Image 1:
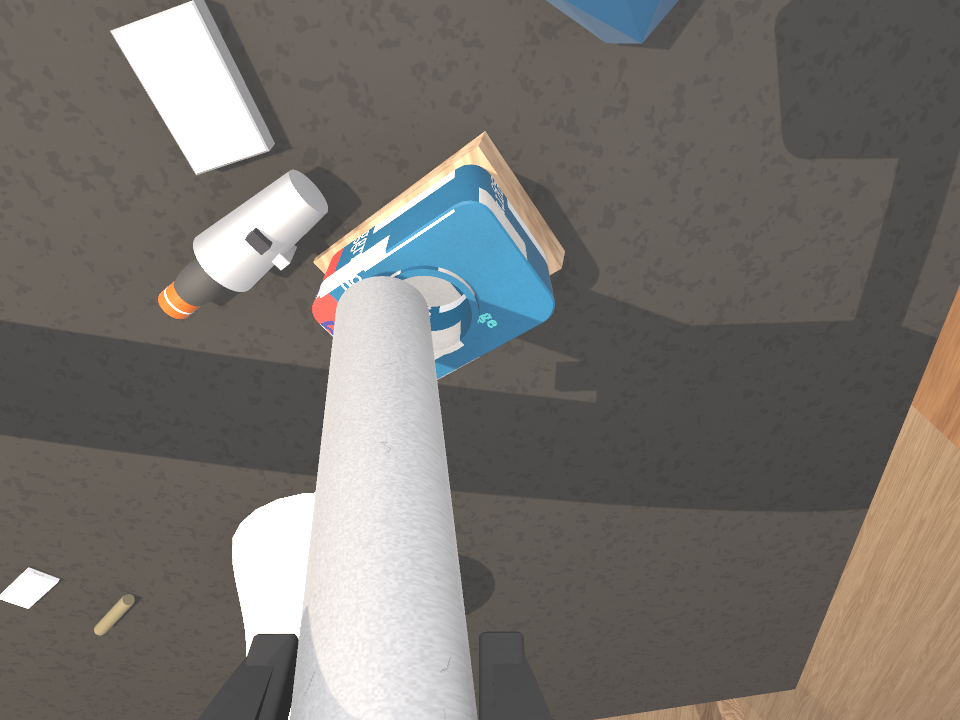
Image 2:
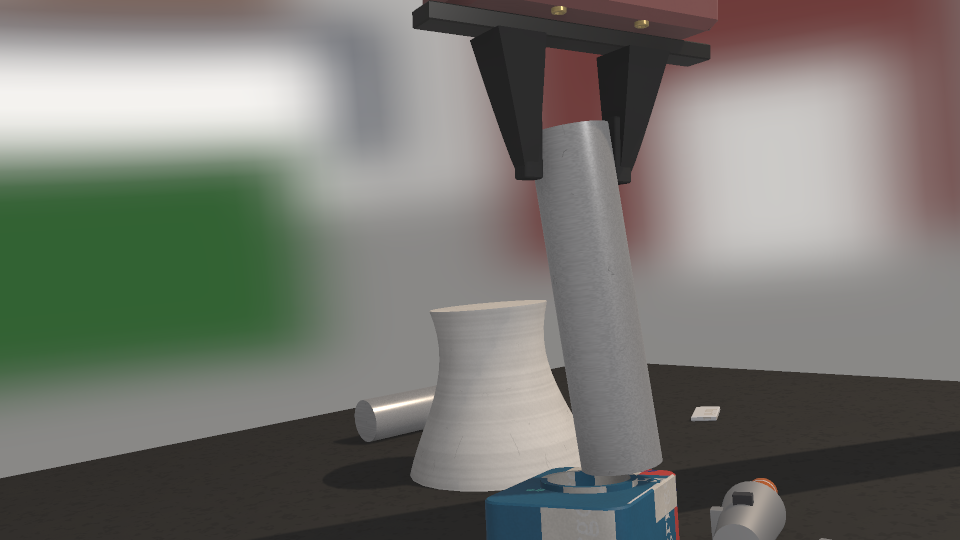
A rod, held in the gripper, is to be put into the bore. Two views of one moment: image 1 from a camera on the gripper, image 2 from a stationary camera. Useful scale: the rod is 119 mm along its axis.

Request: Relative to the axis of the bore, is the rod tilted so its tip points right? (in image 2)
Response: yes
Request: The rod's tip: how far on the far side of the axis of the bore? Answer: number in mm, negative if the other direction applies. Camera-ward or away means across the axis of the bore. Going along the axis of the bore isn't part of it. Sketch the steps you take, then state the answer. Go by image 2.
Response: Image 2: tip at (621, 464), bore at (588, 478)
Image 1: tip at (383, 316), bore at (426, 315)
Let g be the gap along the axis, d the offset away from image 2's camera, and s the offset to the right in image 2
s ≈ 11.7 mm
In image 2 it looks 4.3 mm out along the axis: 0.98 g + 0.18 d = 4.3
In image 1 it looks 2.0 mm out along the axis: 0.57 g + 0.73 d - 0.37 s = 2.0
Solving: g = 3.3 mm, d = 6.1 mm
So: 6.1
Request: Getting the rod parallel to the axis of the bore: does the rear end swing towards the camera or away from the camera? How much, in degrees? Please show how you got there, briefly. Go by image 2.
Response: If it were straight, the rod would be seen about 81° from end-on
It's seen about 76° from end-on
Its rear end leans 81 - 76 = 5° towards the camera, so its tip points away from the camera
So: 5° away
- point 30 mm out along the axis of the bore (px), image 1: (419, 377)
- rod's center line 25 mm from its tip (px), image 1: (383, 367)
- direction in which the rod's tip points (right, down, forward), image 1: [-0.14, -0.62, 0.77]
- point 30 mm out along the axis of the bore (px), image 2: (583, 390)
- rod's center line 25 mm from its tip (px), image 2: (610, 393)
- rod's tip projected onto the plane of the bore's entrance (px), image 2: (622, 474)
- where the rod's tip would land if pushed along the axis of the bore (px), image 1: (384, 310)
